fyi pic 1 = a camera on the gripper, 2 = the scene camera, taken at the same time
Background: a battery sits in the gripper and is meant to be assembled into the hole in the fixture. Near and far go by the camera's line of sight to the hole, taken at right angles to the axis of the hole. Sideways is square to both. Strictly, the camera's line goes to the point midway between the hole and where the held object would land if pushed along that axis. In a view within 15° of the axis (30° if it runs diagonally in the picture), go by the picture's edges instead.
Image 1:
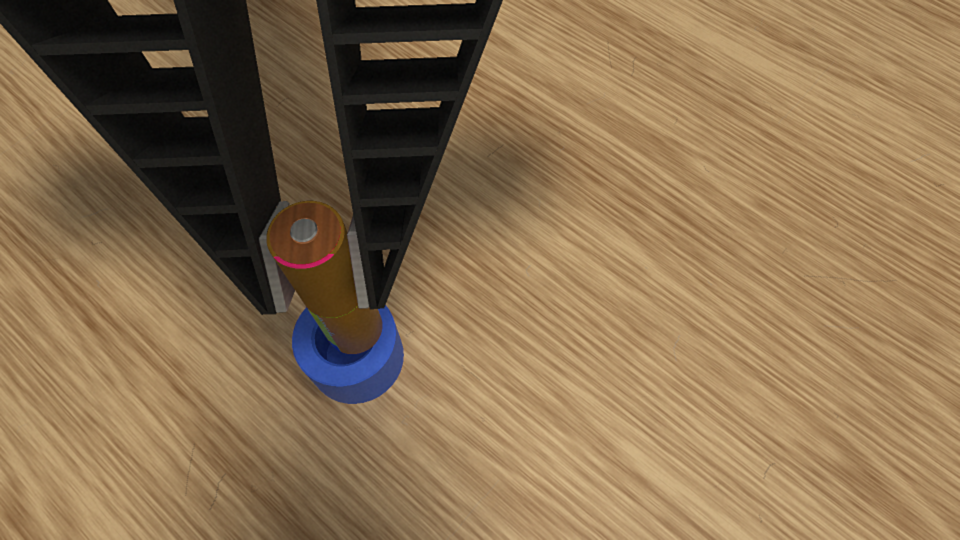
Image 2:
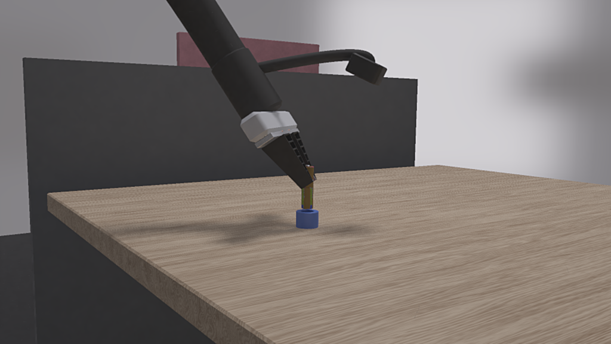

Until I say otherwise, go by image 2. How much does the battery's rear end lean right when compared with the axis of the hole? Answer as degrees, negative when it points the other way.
0

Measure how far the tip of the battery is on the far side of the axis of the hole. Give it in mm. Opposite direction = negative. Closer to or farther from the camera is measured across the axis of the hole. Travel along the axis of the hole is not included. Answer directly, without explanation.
3.4

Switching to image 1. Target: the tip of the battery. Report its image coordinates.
[354, 327]

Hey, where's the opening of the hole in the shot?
[343, 335]

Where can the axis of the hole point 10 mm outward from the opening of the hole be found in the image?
[335, 321]

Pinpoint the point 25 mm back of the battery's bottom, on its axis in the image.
[333, 288]

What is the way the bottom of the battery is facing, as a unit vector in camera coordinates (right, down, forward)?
[-0.01, 0.42, 0.91]

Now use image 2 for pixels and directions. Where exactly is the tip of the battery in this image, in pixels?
[307, 208]

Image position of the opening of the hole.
[307, 210]

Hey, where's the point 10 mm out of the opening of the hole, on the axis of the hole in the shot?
[307, 202]

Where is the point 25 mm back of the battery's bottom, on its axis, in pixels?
[307, 187]

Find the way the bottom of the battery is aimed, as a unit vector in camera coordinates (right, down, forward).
[-0.01, 0.99, 0.12]

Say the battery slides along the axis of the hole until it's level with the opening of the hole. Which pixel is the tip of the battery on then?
[307, 210]

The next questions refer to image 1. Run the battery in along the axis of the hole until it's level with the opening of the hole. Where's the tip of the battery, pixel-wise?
[356, 331]
